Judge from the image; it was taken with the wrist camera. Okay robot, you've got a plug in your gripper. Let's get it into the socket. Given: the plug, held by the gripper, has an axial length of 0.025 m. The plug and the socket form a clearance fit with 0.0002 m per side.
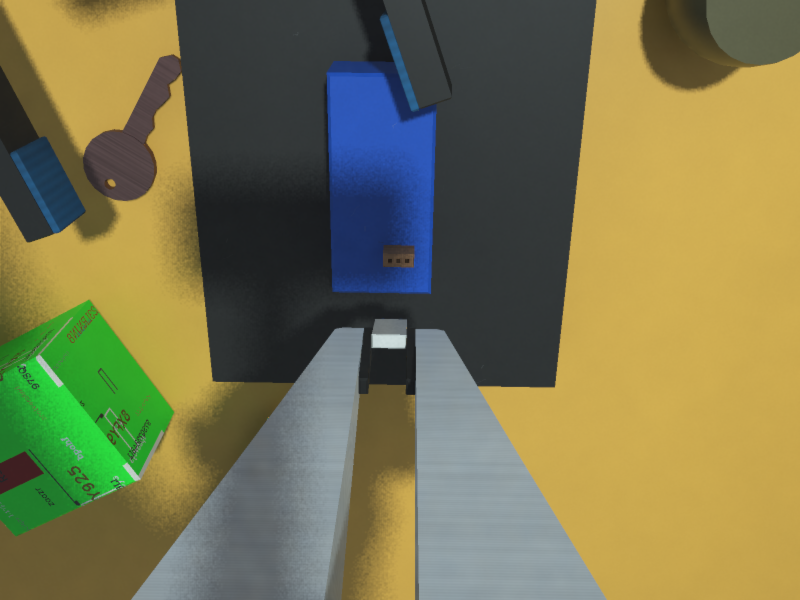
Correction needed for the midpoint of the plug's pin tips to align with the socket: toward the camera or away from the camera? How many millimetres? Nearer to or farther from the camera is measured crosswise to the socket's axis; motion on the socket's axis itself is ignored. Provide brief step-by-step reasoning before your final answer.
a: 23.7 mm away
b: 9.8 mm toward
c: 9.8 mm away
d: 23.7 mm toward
Tip at (391, 319), socket at (398, 261)
Gap along the axis ≈ 19.9 mm
Pushed straight in, it lands at (393, 290)
Its miss has a component of 30.0 px away from the camera
Scale that way ≈ 3.07 px/mm
Offset = 30.0 / 3.07 = 9.8 mm
Answer: b

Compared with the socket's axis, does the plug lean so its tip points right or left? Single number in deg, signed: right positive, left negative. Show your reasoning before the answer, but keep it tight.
Tip at (391, 319)
20 mm back along its center line: (389, 337)
If it were straight, that would be at (390, 353)
The difference has a component of 1.4 px left
At about 3.91 px/mm, that's 1.4 / 3.91 = 0.4 mm
Its rear end leans asin(0.4 / 20) = 1° that way, so its tip points right
Answer: 1

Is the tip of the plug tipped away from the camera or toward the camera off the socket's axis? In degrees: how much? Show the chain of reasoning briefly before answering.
If it were straight, the plug would be seen about 26° from end-on
It's seen about 13° from end-on
Its rear end leans 26 - 13 = 13° toward the camera, so its tip points away from the camera
Answer: away, 13 deg
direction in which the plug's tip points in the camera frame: [0.02, -0.20, 0.98]
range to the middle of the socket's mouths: 23.7 cm
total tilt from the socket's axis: 13 deg
